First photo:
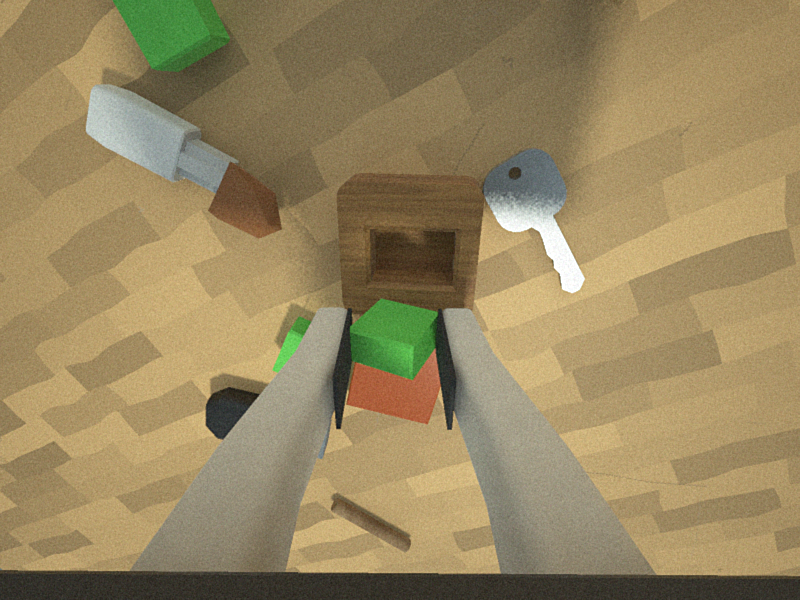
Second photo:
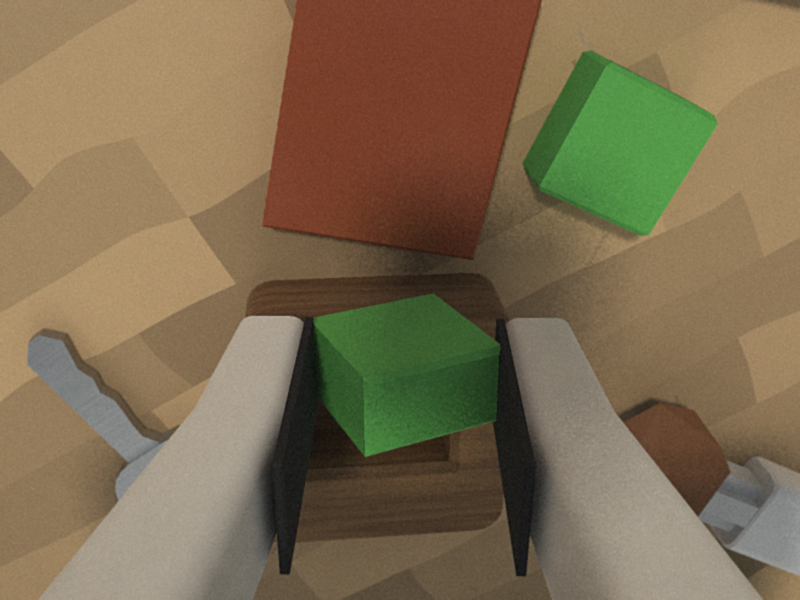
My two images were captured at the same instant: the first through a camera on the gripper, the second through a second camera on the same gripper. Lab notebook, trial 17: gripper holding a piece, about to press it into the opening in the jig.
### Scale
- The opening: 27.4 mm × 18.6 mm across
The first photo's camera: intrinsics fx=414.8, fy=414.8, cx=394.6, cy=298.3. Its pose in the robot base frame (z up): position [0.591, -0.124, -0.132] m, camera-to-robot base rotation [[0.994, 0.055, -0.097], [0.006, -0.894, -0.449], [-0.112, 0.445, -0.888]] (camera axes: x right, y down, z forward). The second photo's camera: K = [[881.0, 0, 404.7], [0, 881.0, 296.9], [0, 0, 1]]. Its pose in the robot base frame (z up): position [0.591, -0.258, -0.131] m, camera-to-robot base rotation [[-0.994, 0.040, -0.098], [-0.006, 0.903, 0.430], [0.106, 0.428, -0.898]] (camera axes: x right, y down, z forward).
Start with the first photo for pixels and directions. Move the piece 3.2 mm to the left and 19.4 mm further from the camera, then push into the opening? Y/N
No. That move goes the wrong way. Swing the piece's back end 20° to the right and 5° nearer to the camera, pivoting on its leading end. Shift the piece 3.2 mm to the left and 19.4 mm nearer to the camera. Then push it straight in.
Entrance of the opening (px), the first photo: (411, 259)
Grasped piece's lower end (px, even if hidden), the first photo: (410, 319)
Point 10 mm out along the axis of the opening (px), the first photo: (409, 271)
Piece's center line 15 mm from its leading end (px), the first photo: (390, 342)
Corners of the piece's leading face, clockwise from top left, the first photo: (384, 300), (438, 312), (436, 340), (385, 326)
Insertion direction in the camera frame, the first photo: [0.11, -0.45, 0.89]
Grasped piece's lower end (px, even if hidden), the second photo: (371, 338)
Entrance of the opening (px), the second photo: (373, 426)
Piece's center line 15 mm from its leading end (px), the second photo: (414, 380)
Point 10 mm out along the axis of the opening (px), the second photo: (377, 461)
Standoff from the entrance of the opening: 4.9 mm
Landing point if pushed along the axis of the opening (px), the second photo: (369, 324)
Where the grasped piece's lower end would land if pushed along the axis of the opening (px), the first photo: (411, 313)
